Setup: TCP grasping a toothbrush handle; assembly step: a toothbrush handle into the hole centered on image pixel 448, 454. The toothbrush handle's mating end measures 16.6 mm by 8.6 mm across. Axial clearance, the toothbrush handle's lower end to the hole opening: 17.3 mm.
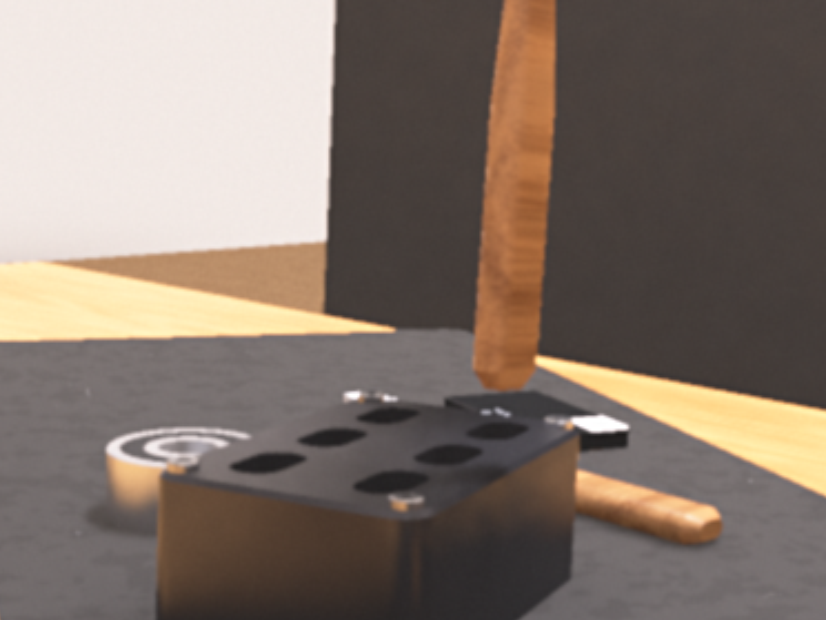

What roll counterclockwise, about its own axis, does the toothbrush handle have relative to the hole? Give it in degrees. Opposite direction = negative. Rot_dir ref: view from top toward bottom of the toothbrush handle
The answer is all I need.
-12
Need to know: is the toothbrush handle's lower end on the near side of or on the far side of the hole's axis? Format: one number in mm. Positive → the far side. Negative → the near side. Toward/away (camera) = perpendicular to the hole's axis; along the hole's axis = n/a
-10.6
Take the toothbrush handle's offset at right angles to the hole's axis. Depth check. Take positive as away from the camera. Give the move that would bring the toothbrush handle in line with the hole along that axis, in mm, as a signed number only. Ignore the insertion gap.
+10.6
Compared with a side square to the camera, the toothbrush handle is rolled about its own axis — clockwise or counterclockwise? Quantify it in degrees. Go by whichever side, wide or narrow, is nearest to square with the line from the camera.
35° clockwise
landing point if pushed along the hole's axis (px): [499, 468]
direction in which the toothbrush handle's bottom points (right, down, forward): [-0.07, 1.00, 0.00]
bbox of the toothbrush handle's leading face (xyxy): [484, 386, 521, 390]
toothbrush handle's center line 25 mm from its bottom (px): [511, 270]
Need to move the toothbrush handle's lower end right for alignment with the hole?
no
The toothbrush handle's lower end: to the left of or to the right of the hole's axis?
right
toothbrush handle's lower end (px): [503, 388]
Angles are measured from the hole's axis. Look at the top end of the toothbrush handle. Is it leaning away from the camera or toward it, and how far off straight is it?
Away from the camera, 5 degrees
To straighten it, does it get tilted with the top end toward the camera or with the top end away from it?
Top toward
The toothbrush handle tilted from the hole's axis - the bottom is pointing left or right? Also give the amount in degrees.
1° left
